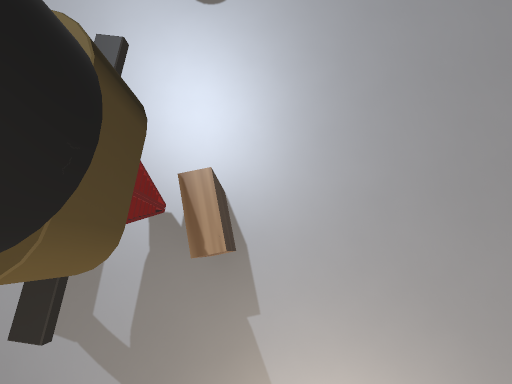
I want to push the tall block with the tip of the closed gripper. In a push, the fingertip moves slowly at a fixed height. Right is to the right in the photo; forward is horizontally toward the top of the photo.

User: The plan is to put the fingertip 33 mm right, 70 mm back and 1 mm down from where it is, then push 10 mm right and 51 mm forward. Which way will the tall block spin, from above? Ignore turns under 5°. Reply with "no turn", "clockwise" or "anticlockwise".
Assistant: no turn
